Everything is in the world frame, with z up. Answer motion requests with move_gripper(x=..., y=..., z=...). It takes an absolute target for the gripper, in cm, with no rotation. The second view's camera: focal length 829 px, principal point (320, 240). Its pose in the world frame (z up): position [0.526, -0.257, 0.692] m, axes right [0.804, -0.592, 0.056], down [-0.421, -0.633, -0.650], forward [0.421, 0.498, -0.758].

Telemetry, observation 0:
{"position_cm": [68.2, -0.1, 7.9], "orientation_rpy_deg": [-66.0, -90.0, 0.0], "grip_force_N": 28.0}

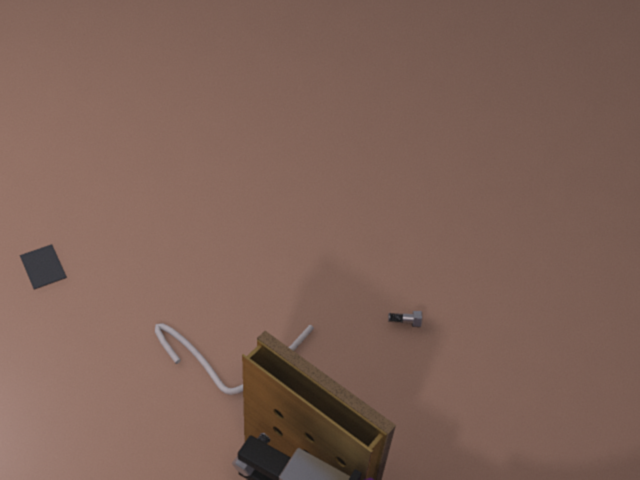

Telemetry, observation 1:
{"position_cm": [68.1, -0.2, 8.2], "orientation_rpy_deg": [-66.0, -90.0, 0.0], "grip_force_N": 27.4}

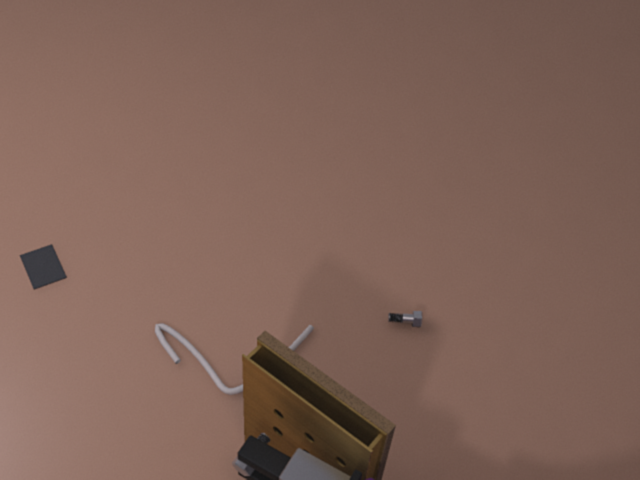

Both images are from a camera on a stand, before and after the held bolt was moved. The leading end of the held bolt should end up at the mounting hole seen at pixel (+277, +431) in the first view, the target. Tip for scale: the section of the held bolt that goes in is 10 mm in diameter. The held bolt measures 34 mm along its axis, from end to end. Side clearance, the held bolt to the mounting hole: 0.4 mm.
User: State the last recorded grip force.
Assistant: 27.4 N
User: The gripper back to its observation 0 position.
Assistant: move_gripper(x=68.2, y=-0.1, z=7.9)
